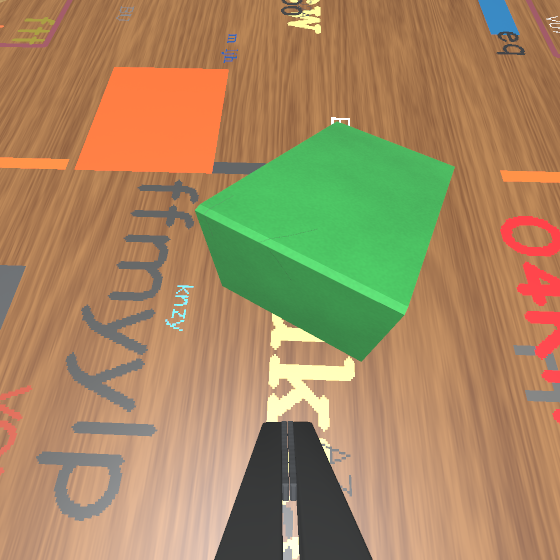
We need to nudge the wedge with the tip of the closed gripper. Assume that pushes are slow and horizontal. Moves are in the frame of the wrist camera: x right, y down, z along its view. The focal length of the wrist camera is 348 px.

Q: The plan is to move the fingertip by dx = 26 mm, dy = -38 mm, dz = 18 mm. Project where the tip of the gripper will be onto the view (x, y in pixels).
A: (372, 277)

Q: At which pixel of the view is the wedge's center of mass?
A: (337, 226)

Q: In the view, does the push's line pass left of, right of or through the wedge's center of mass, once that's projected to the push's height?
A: Right of it

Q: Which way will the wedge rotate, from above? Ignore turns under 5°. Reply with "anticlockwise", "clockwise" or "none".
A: anticlockwise
